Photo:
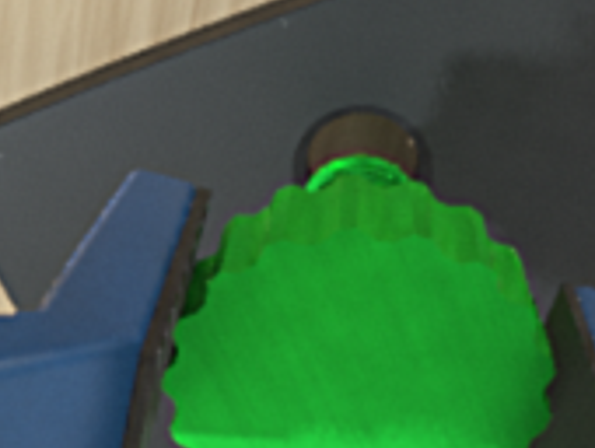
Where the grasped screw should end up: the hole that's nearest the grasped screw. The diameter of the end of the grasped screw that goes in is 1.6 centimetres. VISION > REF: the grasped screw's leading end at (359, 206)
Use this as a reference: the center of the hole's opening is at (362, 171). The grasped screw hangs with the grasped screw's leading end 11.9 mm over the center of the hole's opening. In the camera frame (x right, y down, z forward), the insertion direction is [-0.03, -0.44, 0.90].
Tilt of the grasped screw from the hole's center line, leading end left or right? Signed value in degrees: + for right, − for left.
0.2
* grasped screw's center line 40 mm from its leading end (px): (358, 379)
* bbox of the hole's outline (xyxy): [305, 118, 419, 222]
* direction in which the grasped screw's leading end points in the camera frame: [-0.02, -0.44, 0.90]
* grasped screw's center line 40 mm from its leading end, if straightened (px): (359, 379)
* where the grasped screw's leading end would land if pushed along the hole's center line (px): (360, 170)
